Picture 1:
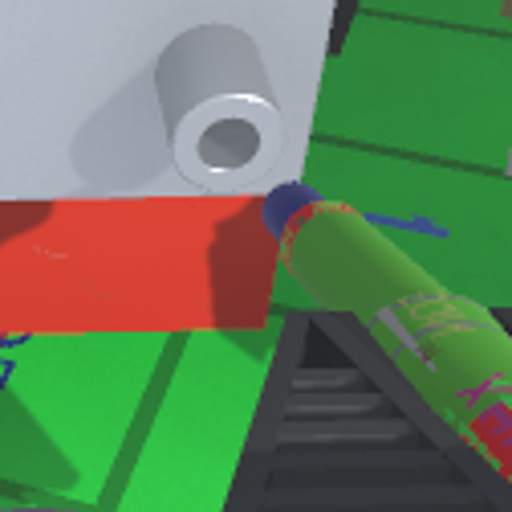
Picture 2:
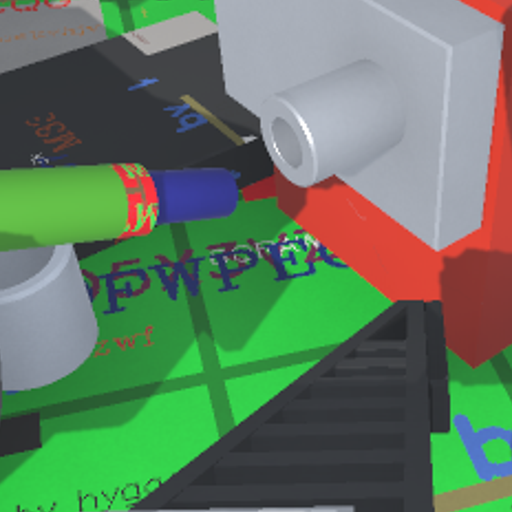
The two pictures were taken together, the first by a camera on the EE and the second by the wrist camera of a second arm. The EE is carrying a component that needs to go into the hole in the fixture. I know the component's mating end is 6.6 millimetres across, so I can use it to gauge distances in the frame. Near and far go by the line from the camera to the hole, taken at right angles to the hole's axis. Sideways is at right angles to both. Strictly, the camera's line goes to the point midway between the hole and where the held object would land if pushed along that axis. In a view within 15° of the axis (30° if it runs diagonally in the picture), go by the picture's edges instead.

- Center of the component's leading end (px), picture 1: (290,209)
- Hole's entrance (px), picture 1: (228,145)
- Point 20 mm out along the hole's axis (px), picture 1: (258,248)
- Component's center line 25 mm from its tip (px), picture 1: (357,277)
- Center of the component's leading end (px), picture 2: (223,192)
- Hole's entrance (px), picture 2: (286,143)
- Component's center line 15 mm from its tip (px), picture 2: (122,200)
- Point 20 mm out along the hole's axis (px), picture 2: (164,196)
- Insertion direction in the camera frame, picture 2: [0.75, -0.46, 0.48]
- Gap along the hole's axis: 13.6 mm
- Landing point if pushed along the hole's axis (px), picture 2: (305,155)
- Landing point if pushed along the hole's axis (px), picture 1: (268,141)
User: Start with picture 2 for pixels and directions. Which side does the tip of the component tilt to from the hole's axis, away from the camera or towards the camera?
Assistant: Away
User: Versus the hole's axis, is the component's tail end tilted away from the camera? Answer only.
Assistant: No
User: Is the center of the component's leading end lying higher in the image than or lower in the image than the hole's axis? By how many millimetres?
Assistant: 2.6 mm lower
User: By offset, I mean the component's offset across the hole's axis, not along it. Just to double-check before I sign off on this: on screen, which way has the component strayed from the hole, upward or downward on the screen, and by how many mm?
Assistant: Downward, 2.6 mm
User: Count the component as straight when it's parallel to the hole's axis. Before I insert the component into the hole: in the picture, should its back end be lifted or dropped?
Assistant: Dropped
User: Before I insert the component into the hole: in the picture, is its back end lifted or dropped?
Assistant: Lifted
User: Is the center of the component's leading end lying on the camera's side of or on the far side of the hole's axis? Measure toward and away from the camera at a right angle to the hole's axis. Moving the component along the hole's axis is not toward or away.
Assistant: Camera's side
